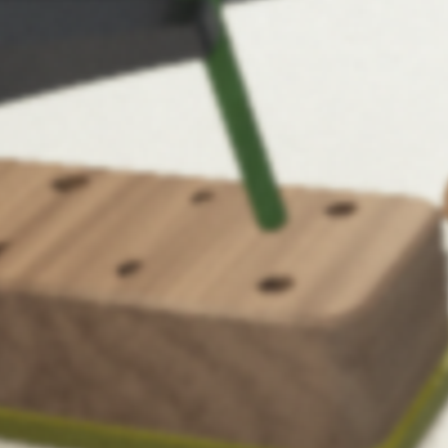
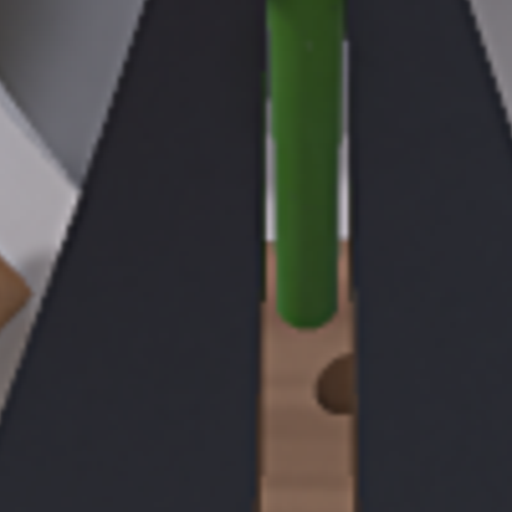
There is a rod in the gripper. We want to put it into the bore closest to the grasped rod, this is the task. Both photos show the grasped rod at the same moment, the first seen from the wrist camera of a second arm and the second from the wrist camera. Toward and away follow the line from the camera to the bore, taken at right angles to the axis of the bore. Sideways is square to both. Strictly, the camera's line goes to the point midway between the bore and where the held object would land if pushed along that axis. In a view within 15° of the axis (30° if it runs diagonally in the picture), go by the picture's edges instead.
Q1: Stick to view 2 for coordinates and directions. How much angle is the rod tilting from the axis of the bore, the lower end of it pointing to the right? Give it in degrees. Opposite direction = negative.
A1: -17
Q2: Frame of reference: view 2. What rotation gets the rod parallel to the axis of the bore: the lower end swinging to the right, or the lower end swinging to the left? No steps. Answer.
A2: right
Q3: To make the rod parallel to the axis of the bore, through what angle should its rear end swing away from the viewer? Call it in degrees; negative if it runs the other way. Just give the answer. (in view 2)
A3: 12
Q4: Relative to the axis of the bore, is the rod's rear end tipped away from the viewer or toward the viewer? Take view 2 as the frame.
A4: toward
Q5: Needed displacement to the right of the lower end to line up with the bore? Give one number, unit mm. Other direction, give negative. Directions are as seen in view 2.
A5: -0.9
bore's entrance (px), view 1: (276, 284)
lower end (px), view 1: (272, 220)
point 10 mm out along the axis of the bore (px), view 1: (267, 228)
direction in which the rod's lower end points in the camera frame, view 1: [0.09, 0.76, 0.65]
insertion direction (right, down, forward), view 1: [0.04, 0.94, 0.35]
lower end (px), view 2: (307, 303)
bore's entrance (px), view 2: (347, 383)
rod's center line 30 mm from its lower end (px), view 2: (307, 88)
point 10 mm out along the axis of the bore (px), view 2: (309, 325)
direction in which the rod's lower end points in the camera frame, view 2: [0.00, 0.67, 0.74]
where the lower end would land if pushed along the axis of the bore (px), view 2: (351, 372)
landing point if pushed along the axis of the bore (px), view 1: (282, 285)
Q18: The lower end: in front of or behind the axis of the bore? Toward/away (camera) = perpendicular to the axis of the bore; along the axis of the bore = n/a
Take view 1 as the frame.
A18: in front
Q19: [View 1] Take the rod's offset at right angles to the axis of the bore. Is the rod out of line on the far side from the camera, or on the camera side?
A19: On the camera side, 0.7 mm.
